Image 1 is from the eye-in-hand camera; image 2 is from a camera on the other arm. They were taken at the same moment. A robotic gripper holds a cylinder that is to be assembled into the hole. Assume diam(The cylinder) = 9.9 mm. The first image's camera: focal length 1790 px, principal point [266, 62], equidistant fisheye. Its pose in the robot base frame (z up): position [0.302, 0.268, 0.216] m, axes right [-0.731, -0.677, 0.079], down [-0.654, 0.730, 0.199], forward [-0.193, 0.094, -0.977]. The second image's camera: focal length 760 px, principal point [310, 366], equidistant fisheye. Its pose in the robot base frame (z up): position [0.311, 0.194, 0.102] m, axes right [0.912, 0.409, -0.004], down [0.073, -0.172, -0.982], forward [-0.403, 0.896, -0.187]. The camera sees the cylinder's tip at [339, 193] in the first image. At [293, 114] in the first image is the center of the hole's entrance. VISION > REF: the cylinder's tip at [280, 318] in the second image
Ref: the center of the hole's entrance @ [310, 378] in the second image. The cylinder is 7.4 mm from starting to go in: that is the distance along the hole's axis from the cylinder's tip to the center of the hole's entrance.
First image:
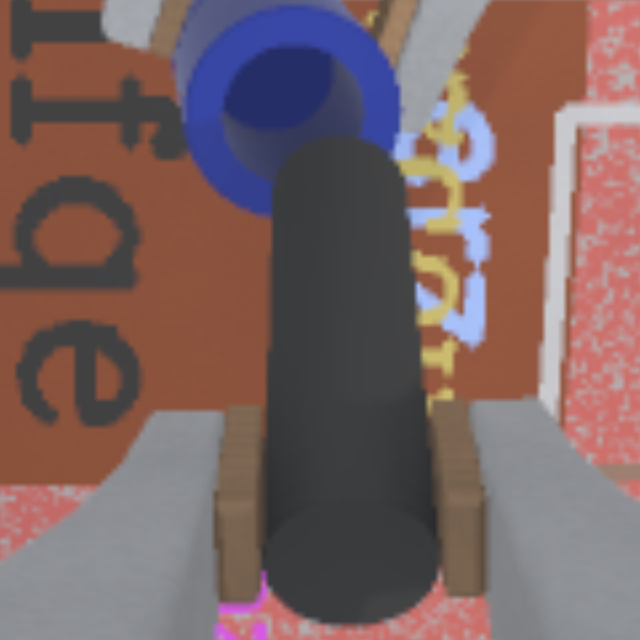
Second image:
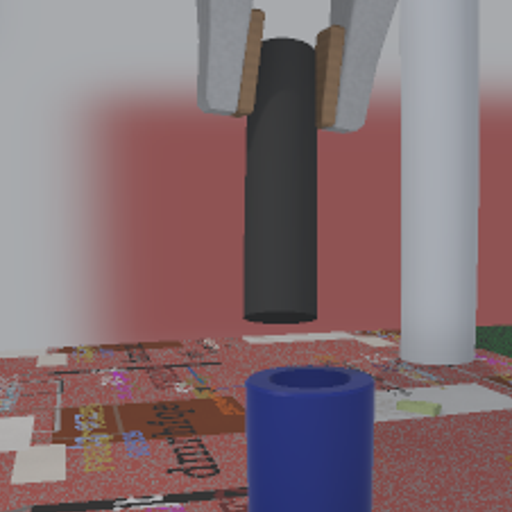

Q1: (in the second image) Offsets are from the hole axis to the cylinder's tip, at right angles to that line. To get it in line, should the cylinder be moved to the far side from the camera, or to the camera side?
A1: To the camera side, 3 mm.

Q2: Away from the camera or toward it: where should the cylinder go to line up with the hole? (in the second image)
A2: Toward it

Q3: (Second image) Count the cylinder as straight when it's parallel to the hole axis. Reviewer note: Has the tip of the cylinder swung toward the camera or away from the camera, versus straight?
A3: The tip has swung 18° toward the camera.

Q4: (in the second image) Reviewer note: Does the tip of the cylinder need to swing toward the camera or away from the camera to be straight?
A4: The tip needs to swing 18° away from the camera.
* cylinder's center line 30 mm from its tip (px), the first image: [348, 456]
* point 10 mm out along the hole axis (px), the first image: [307, 143]
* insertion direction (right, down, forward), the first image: [-0.08, -0.18, 0.98]
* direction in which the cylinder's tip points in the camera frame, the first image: [0.02, -0.46, 0.89]
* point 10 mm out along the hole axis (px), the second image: [310, 301]
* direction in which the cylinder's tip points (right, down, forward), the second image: [0.00, 0.99, -0.11]
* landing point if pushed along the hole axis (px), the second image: [280, 372]
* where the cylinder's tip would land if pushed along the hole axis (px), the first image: [327, 170]
